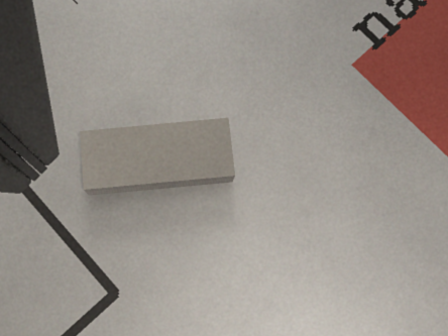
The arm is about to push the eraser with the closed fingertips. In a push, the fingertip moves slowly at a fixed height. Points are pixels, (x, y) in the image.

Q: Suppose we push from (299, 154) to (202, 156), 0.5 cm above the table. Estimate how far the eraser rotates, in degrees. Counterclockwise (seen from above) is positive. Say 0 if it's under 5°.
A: 0
